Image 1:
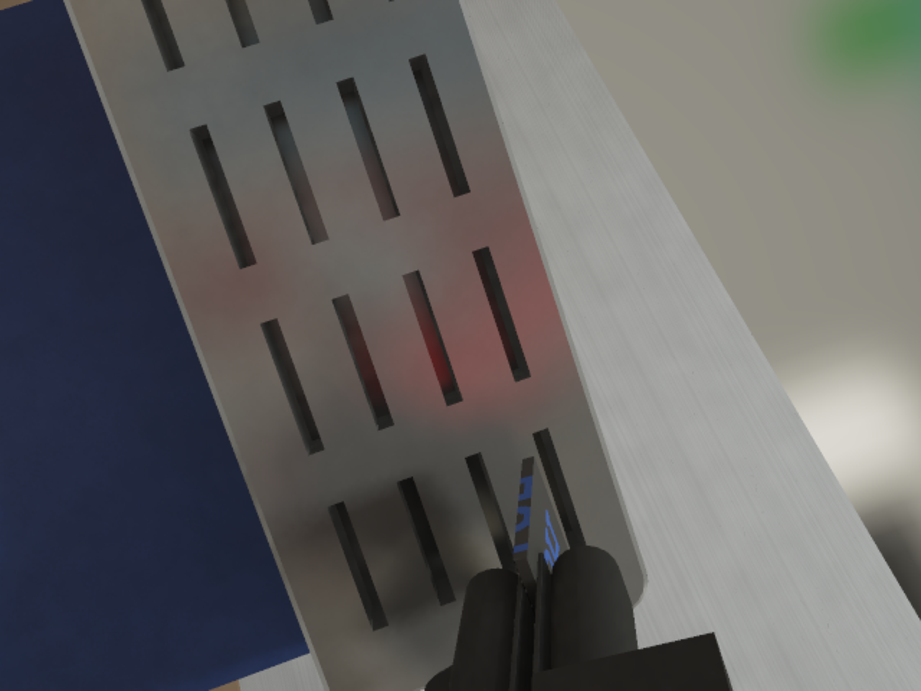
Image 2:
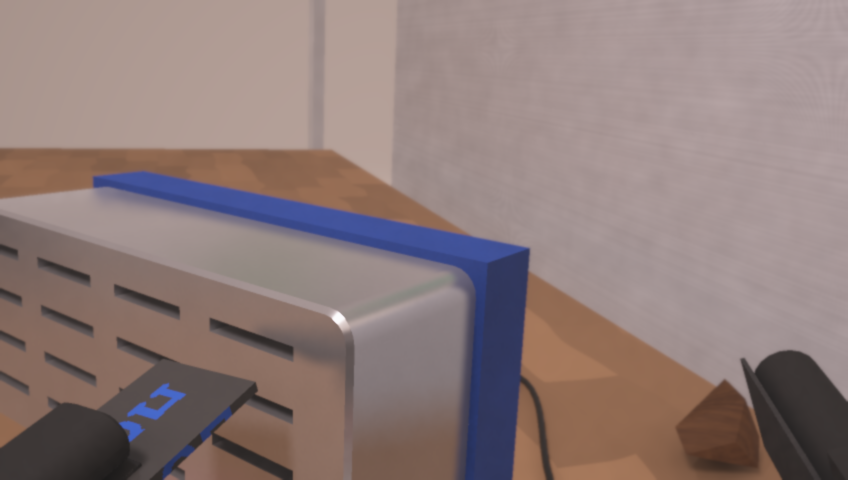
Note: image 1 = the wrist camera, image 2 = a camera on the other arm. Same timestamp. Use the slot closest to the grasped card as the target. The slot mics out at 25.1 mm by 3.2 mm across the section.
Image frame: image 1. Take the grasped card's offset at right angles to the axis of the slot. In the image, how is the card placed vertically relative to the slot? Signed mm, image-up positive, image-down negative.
-1 mm

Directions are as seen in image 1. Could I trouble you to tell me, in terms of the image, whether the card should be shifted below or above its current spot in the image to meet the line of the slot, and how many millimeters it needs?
Above, 1 mm

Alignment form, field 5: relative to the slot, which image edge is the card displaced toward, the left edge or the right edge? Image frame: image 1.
Left edge

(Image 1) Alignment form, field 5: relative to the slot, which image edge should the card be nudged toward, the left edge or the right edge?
Right edge

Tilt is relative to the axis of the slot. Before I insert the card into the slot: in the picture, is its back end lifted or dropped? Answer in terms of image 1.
Dropped

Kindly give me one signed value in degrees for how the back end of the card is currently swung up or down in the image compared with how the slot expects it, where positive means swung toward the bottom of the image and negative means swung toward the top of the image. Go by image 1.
+12°

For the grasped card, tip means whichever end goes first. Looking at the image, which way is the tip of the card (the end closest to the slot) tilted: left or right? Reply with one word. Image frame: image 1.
right

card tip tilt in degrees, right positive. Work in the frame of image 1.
13
